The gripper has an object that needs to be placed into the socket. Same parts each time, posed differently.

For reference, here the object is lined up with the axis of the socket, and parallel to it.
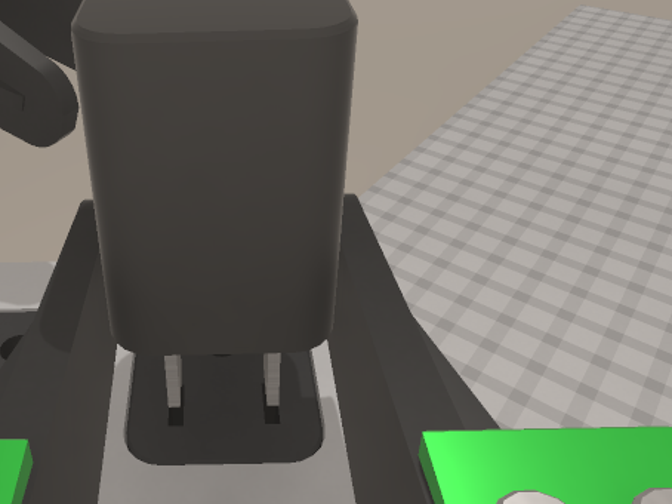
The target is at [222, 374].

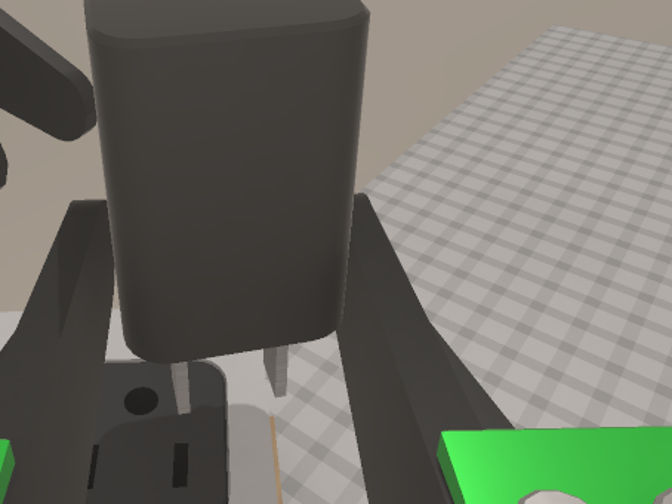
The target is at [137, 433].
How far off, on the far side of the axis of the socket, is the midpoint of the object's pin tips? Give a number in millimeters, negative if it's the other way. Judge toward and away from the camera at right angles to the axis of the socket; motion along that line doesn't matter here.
1.5
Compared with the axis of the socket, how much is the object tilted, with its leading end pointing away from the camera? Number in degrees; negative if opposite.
0
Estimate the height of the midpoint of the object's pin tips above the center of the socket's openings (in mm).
11.8 mm

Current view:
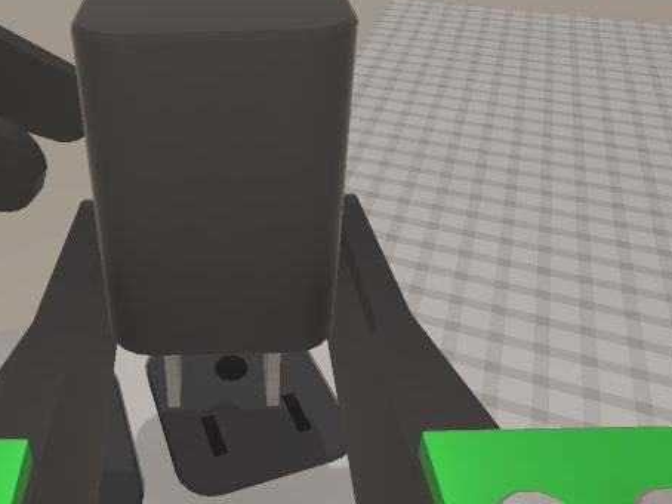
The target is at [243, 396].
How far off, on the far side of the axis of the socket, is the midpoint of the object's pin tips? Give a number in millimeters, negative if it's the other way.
-3.2
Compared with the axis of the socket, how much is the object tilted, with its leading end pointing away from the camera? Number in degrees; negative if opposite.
0
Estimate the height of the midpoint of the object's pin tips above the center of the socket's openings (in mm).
11.2 mm

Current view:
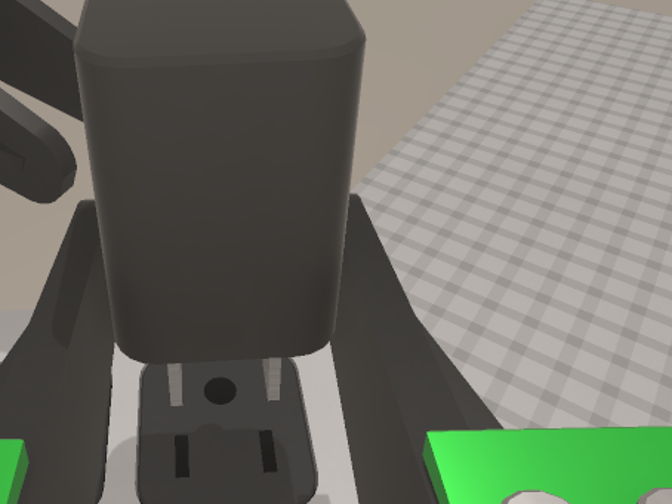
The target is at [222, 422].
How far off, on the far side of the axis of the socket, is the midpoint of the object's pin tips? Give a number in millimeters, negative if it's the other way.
-0.2
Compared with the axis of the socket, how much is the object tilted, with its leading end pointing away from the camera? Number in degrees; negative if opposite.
0
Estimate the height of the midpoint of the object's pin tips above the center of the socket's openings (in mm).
15.8 mm

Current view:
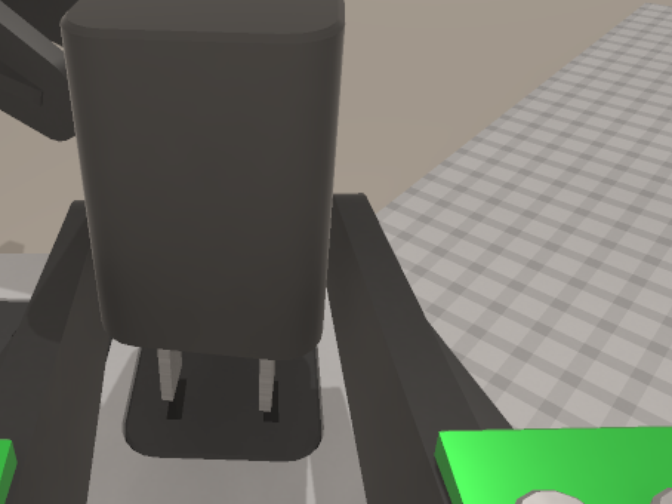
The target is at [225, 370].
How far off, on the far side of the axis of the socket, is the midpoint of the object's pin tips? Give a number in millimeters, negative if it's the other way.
-0.1
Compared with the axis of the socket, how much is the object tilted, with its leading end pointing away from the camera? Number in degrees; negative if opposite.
0
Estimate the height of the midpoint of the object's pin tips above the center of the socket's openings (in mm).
2.3 mm
